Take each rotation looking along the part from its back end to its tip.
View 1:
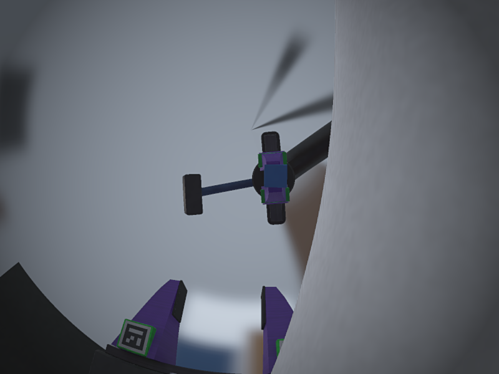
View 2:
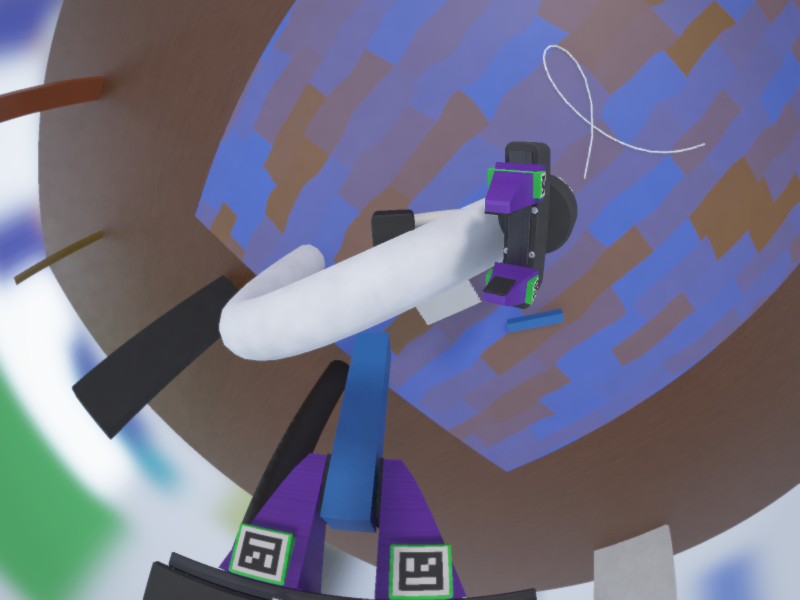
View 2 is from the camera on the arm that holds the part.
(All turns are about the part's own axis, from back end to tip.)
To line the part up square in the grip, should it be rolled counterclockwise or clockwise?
Clockwise
